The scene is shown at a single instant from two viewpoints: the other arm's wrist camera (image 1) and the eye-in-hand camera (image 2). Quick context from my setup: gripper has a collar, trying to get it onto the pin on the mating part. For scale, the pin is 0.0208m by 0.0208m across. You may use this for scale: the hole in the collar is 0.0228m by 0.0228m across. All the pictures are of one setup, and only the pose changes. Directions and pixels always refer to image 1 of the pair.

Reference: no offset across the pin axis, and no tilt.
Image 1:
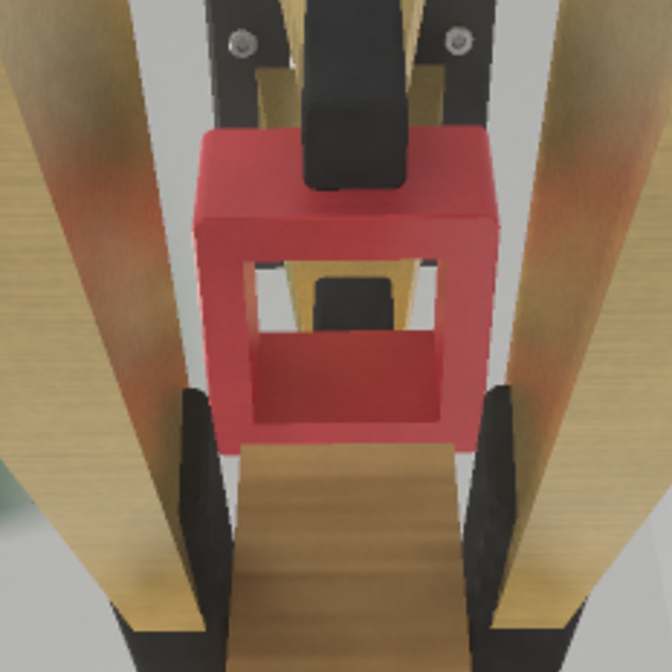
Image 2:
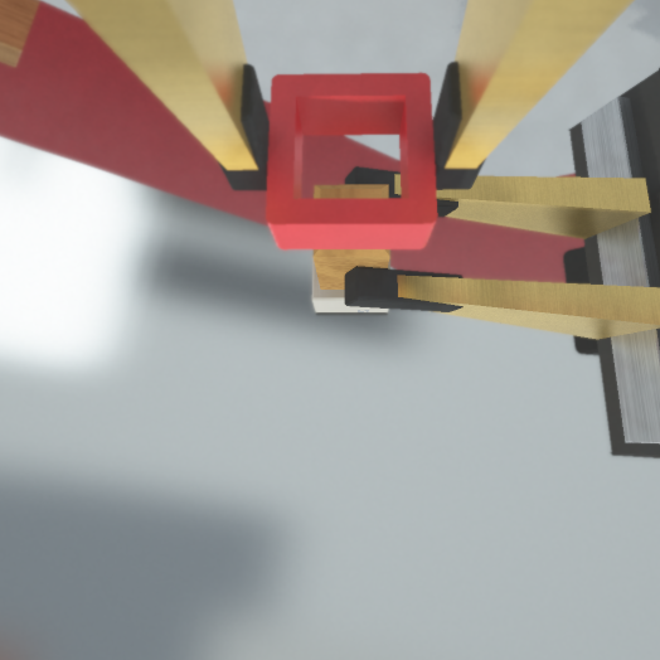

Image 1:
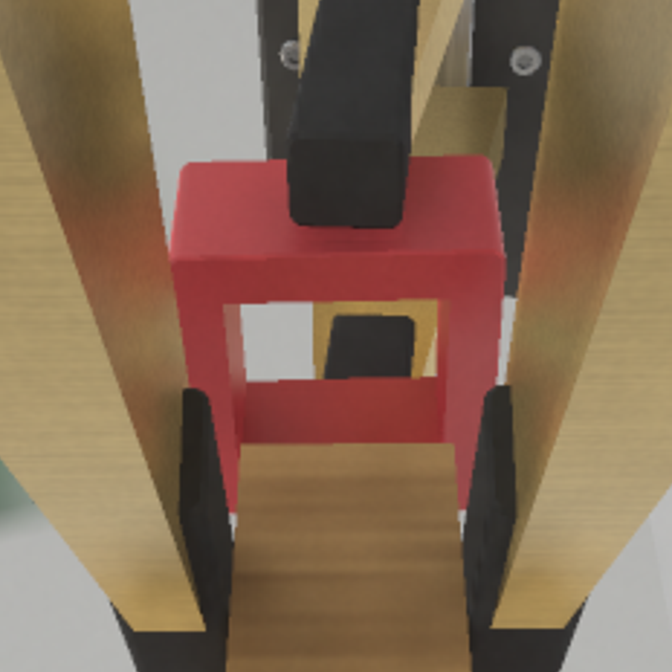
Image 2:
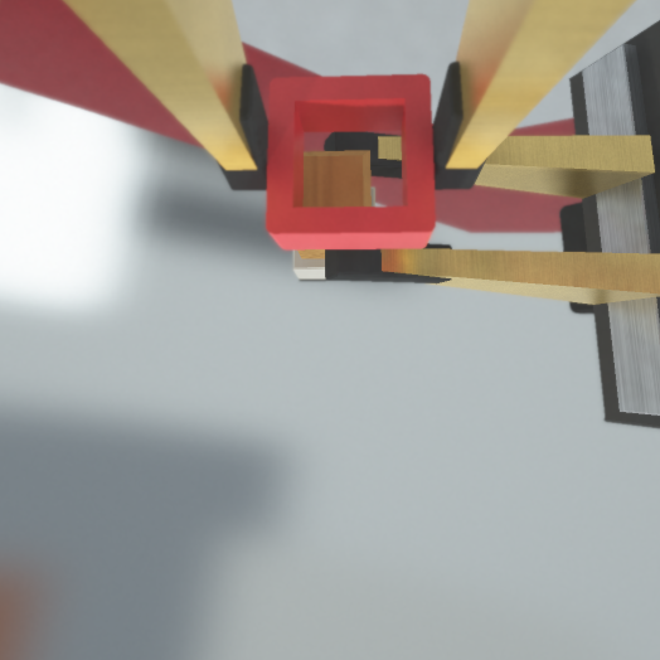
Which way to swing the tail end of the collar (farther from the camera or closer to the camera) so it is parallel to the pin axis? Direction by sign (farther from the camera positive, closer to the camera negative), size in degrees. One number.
-2
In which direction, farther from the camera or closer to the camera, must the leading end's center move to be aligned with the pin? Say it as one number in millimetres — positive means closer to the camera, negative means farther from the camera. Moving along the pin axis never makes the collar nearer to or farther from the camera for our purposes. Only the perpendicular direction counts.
-6
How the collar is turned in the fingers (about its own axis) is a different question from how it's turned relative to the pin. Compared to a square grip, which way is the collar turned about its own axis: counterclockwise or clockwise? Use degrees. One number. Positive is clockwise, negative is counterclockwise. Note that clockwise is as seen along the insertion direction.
0
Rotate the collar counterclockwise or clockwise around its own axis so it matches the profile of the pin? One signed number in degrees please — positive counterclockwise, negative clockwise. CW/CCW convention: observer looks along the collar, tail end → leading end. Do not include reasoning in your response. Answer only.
1
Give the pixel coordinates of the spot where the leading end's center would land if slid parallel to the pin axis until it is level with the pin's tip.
(338, 466)
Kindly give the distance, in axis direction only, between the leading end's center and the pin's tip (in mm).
11

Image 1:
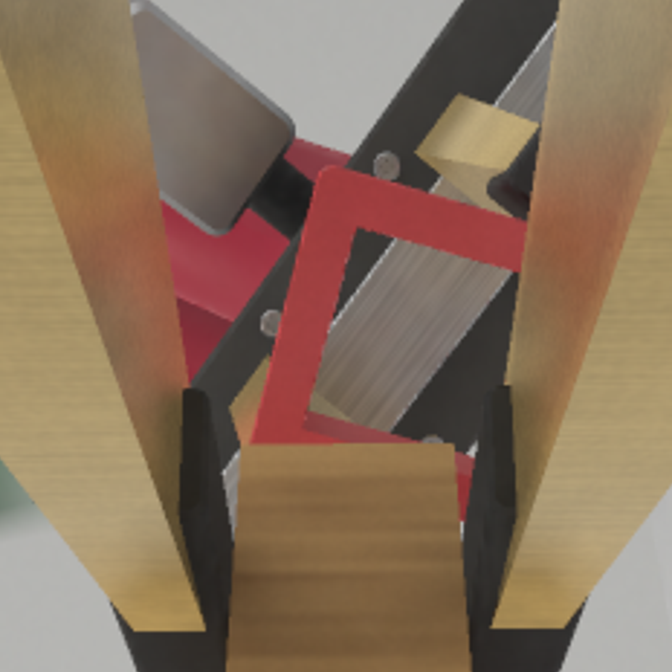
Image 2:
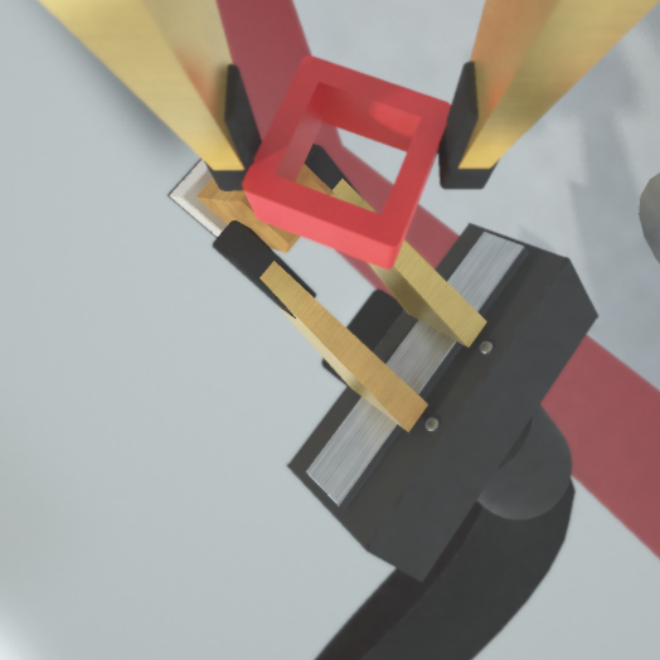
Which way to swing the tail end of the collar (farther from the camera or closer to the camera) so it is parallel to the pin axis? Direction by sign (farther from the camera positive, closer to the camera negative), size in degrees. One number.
-33
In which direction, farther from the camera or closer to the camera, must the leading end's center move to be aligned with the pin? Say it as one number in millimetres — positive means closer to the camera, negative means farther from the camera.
-3
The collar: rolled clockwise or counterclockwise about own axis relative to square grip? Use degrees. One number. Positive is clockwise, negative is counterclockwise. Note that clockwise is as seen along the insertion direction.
22
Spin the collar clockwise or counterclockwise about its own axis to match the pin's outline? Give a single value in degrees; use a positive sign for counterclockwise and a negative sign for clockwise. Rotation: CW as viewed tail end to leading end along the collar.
-16
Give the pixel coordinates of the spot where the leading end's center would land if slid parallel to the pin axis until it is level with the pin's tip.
(433, 486)
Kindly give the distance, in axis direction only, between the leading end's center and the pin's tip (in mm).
21

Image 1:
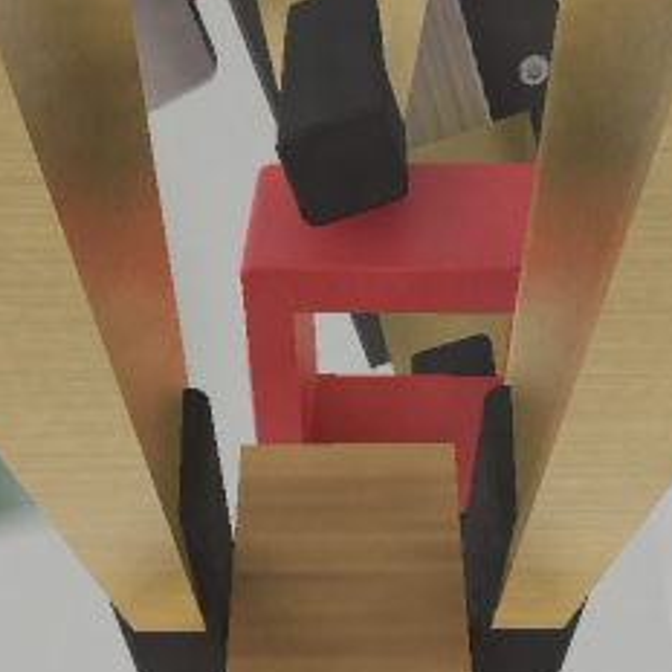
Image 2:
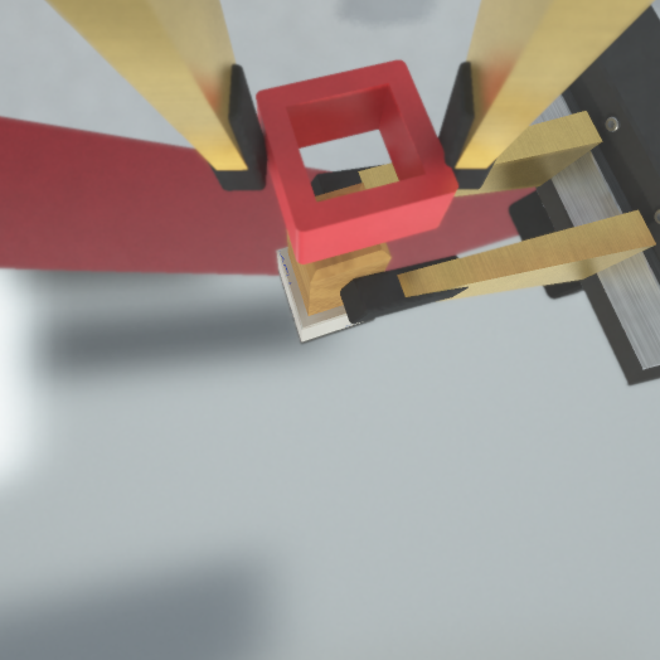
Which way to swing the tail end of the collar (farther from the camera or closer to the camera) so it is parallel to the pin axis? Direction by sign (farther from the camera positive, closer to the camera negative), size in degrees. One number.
1
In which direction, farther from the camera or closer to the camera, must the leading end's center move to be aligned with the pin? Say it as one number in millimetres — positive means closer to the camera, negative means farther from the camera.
-4
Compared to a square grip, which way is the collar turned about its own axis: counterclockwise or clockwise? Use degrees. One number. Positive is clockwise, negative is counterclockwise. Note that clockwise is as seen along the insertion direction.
-18
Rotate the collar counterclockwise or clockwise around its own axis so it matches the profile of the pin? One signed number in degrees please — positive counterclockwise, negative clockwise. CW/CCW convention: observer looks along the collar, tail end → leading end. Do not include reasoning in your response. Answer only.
2
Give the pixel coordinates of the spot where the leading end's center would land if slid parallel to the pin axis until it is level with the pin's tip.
(408, 481)
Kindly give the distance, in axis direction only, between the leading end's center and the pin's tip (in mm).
13

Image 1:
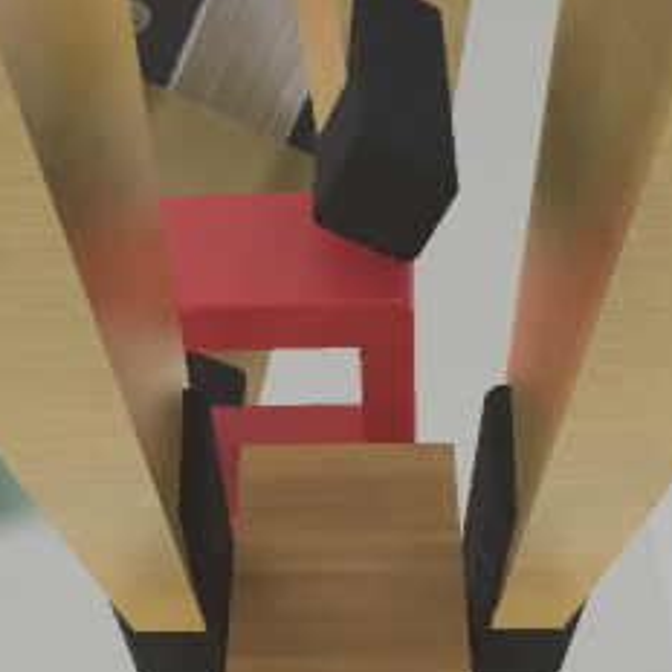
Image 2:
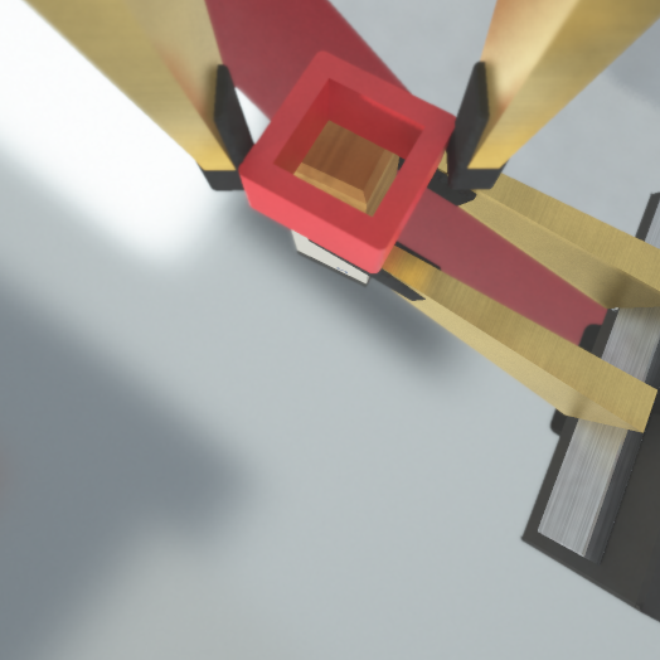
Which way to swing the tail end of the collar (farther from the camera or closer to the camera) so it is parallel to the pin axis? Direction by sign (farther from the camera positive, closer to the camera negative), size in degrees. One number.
2
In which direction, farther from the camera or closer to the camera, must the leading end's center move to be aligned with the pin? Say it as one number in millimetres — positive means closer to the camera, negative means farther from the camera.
-4
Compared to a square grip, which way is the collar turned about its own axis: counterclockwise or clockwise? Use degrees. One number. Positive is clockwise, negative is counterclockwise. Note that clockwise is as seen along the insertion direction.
29
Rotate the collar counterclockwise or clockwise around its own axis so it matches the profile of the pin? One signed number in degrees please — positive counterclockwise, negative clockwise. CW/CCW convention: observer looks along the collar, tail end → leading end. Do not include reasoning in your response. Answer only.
3
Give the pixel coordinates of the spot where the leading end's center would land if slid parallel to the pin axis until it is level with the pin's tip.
(252, 474)
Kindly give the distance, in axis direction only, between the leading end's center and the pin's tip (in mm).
5
